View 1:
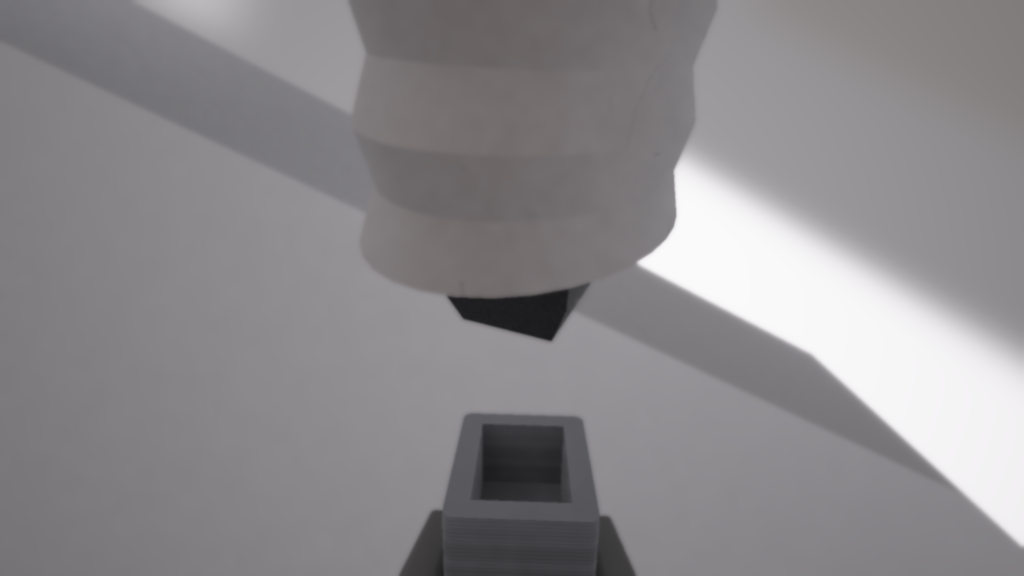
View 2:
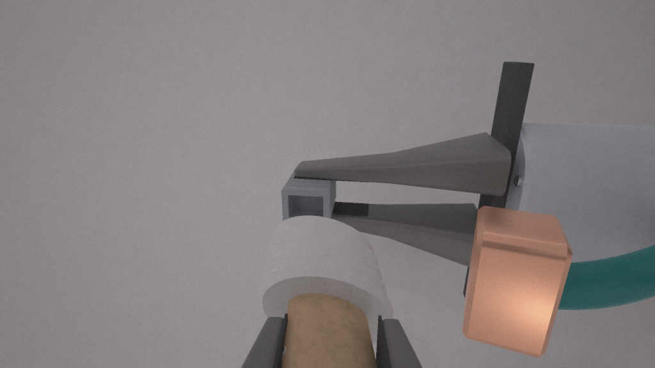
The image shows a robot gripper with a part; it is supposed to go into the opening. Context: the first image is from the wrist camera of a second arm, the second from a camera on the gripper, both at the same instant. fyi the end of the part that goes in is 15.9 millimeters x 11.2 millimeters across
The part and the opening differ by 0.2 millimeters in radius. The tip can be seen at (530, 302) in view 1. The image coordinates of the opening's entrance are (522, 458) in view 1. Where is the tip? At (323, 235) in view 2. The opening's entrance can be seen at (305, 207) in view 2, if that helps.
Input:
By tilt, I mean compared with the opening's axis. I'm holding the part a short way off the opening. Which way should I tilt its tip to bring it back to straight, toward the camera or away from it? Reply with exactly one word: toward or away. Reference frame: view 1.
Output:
toward
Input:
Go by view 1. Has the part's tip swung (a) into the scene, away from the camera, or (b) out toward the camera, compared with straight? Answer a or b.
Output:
a
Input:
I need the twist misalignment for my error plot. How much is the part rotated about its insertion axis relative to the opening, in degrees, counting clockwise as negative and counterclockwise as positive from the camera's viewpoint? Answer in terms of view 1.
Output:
-20°
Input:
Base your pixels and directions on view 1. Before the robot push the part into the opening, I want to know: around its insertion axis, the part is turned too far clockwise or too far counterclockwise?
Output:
Too far clockwise
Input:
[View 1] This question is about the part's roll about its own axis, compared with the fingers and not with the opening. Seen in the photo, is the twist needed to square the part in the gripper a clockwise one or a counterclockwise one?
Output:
It's a counterclockwise twist.
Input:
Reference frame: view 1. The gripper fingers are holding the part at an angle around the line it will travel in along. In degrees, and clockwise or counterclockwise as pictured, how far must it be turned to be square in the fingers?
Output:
20 degrees, counterclockwise
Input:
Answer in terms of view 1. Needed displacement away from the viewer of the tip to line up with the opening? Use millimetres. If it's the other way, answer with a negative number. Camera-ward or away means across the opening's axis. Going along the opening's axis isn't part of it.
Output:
11
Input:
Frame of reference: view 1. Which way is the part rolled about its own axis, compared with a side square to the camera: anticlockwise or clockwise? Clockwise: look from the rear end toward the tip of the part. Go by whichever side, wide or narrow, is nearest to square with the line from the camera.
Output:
clockwise
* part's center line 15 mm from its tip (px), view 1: (542, 140)
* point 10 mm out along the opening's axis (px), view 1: (524, 388)
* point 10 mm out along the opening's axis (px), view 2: (301, 217)
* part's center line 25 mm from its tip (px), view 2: (325, 271)
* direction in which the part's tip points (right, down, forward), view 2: [-0.04, -0.32, 0.95]
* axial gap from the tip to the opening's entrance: 25 mm
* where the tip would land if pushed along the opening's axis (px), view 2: (330, 207)
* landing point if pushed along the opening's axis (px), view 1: (523, 522)
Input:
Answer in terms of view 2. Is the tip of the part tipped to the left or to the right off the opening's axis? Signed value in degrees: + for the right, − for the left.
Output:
-8
